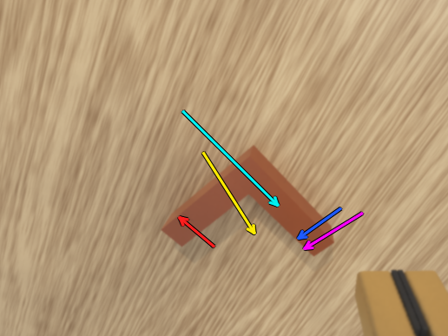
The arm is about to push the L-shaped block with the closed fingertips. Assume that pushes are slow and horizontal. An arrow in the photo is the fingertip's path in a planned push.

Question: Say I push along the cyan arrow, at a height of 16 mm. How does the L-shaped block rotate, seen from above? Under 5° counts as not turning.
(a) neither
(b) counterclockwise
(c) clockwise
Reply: c
